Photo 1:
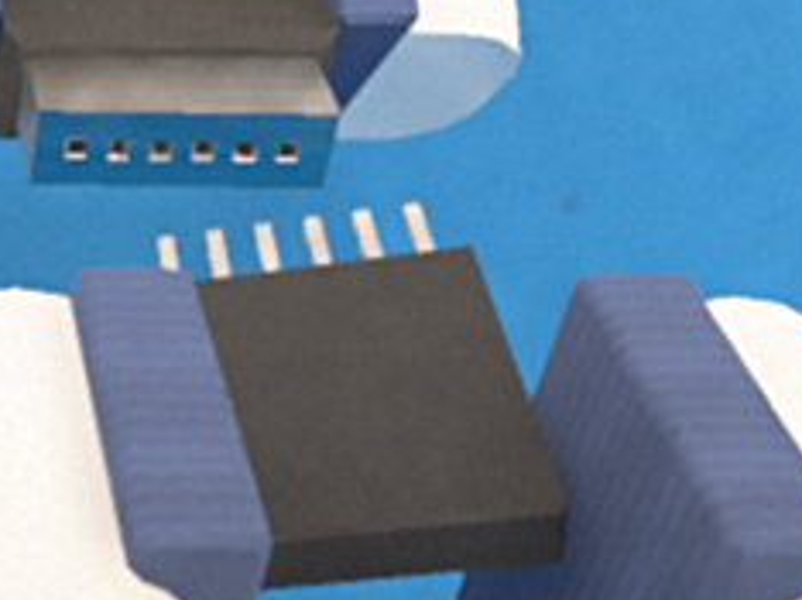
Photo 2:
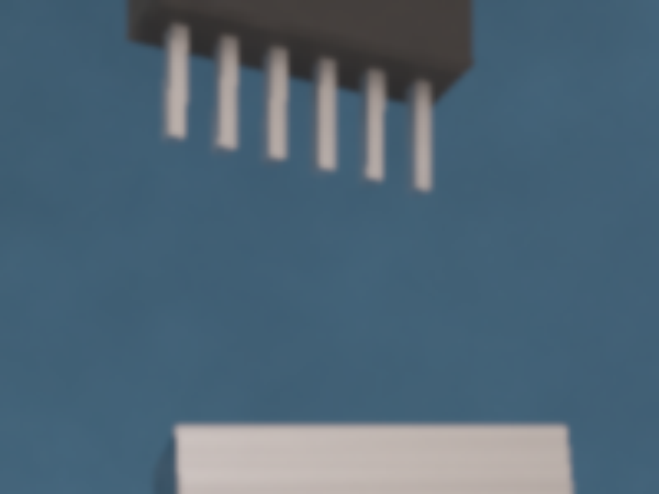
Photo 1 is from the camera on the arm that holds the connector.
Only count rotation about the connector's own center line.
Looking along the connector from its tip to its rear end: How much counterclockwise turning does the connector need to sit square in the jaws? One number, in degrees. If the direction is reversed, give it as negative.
13
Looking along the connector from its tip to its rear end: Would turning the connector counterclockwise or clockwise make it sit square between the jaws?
counterclockwise
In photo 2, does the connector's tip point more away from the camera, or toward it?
toward
